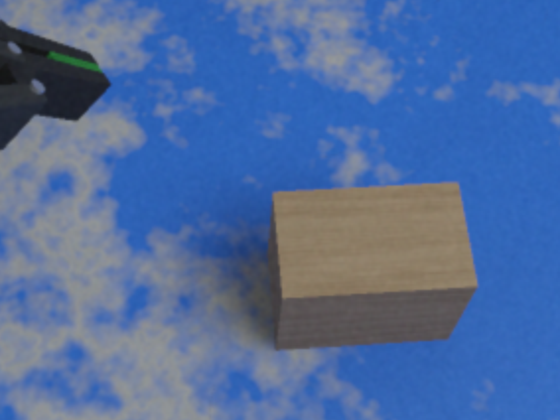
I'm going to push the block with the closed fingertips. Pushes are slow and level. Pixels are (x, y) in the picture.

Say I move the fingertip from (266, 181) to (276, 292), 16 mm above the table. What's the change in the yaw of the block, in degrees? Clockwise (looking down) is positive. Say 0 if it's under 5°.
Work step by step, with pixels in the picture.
In the picture, it goes mostly down.
The center of mass is at (364, 268). Projected to the push's height, it's at (359, 284).
The push's line passes left of the center of mass.
Pushing down, left of the center of mass, turns it counterclockwise.
Answer: -31
